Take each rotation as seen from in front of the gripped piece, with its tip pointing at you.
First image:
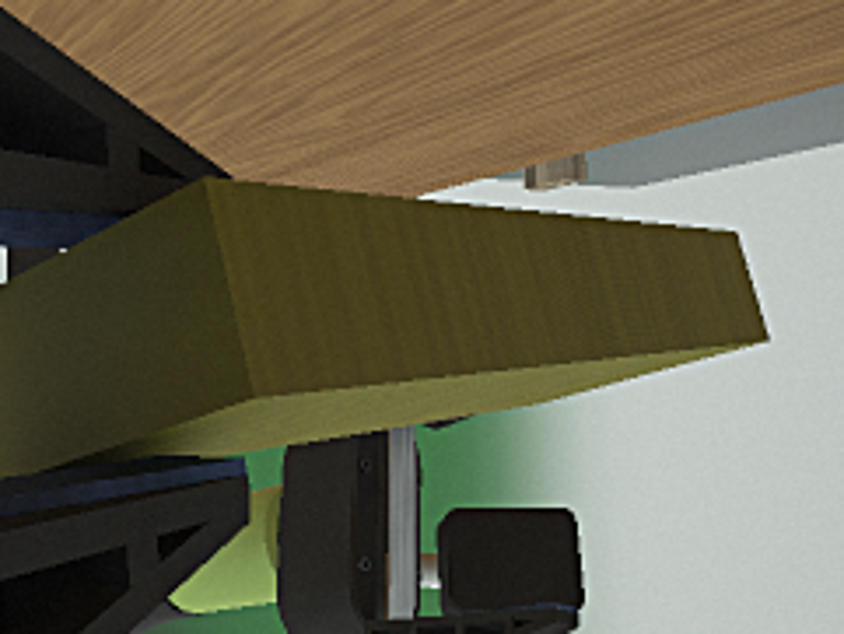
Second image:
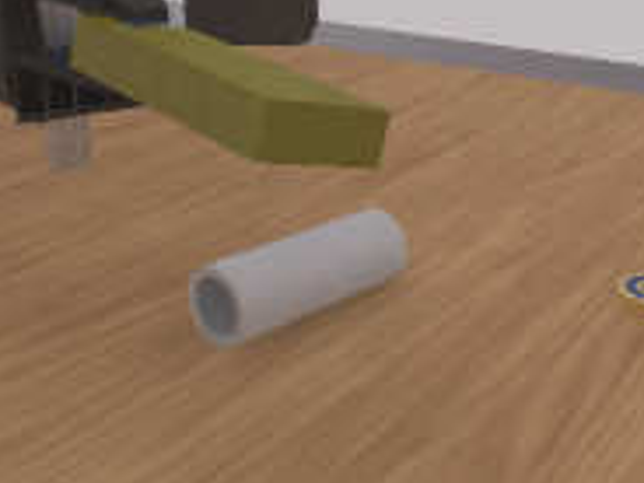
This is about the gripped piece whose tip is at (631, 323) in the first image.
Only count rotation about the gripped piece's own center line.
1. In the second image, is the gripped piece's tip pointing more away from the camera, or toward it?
toward
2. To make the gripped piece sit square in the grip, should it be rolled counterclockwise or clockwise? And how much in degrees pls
13 deg counterclockwise
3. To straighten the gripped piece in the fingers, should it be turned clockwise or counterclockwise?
counterclockwise
